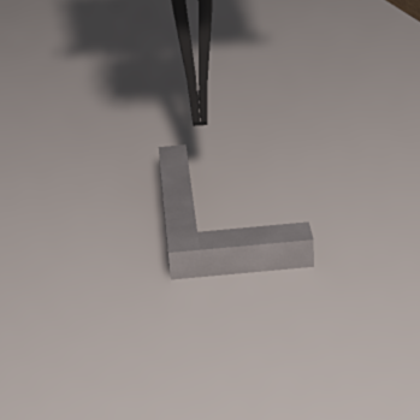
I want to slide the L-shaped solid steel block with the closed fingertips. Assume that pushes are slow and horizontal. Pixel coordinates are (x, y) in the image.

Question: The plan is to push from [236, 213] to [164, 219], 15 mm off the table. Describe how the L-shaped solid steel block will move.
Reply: It slides along with almost no turn.
